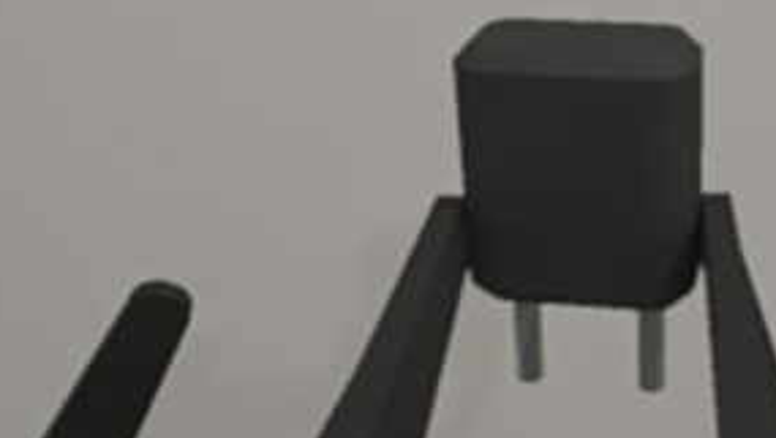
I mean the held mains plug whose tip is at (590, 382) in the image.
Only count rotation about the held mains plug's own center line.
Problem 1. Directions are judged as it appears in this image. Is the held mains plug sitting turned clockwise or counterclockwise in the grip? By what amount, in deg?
9.2° clockwise
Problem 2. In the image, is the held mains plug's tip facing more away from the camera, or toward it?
Away
